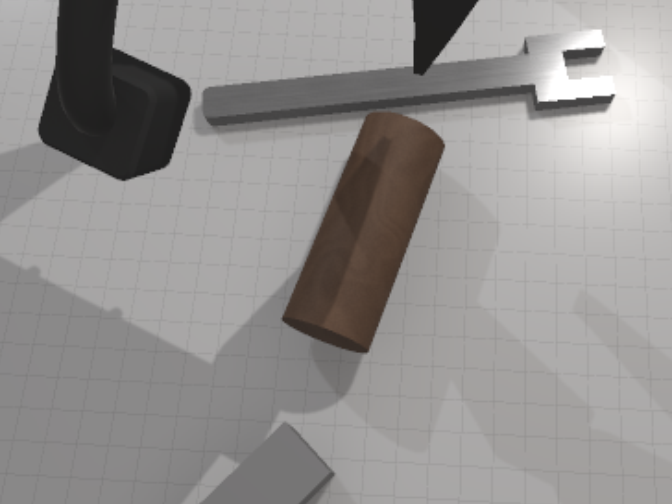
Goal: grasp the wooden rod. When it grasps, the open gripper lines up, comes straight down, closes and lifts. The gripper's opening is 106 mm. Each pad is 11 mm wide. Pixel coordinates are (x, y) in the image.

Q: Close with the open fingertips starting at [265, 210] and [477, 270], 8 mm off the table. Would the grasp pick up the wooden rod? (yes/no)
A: yes
